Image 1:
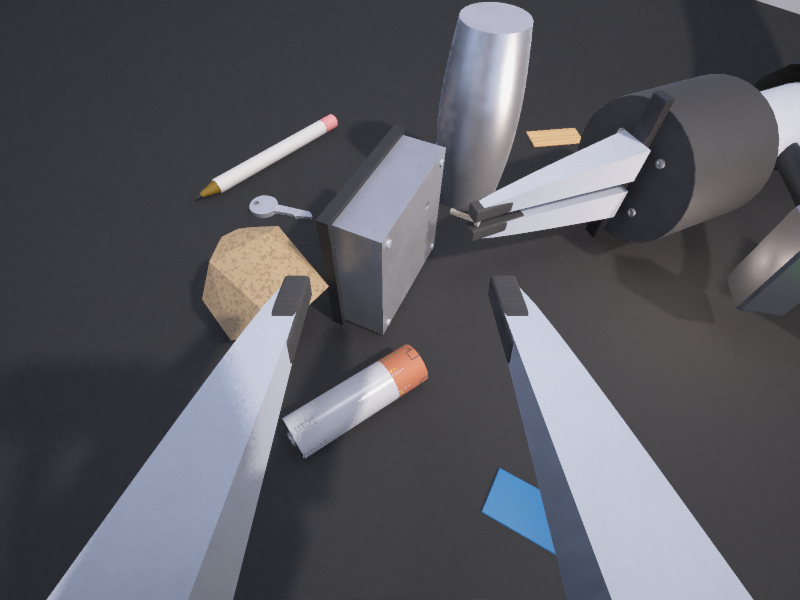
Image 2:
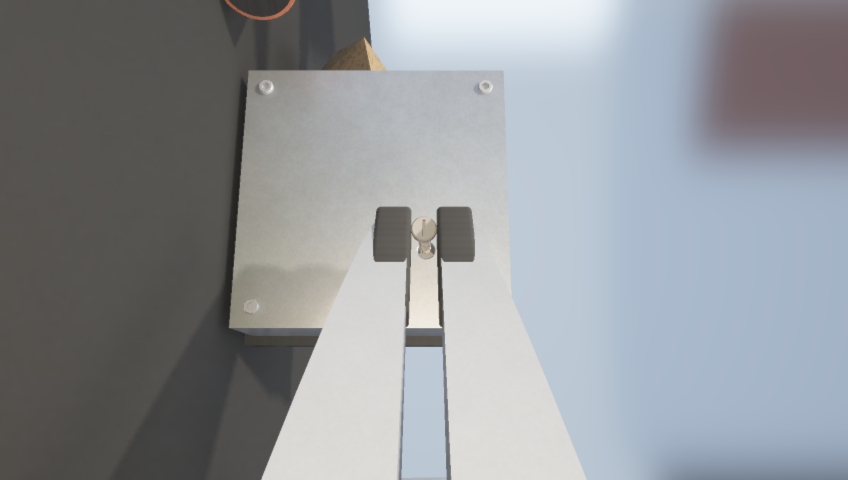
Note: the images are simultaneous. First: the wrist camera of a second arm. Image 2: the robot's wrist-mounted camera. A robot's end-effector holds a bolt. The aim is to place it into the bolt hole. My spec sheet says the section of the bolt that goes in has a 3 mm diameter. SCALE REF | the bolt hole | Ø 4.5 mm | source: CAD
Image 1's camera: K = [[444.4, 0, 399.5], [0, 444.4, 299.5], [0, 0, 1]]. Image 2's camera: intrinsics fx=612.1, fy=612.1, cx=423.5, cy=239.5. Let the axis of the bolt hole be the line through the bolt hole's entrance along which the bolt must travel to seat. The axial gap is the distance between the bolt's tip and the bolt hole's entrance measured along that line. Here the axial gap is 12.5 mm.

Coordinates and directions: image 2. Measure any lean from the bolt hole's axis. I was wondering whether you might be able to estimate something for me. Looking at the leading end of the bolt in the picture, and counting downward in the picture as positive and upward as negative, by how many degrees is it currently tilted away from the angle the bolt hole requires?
+3°
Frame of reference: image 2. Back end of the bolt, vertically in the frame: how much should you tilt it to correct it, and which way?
3°, down
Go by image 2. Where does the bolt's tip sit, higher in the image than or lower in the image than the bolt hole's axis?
lower
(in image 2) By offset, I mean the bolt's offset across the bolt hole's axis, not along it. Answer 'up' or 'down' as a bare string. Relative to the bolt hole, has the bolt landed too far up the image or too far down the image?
down
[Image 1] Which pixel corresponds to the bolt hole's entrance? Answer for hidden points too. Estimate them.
(427, 205)
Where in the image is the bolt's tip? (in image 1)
(450, 210)
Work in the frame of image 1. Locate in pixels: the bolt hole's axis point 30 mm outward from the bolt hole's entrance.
(481, 223)
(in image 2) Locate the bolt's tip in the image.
(425, 248)
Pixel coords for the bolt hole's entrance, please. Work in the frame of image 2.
(426, 250)
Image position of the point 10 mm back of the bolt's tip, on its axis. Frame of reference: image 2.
(424, 236)
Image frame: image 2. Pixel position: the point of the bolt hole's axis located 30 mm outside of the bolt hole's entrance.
(426, 219)
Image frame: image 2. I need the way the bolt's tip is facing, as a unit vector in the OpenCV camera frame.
[0.02, 0.29, 0.96]
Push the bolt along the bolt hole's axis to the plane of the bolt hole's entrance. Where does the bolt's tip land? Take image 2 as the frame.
(425, 258)
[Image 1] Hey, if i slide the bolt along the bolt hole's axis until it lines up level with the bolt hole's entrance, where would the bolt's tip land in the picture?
(428, 203)
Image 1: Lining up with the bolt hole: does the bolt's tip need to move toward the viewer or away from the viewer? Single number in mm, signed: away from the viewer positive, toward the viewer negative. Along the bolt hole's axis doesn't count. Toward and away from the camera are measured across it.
-2
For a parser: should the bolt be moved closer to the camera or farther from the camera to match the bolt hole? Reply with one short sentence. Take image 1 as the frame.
It should be moved closer to the camera.
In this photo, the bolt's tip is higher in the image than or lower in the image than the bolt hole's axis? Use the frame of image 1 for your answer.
higher
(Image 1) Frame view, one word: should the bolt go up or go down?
down
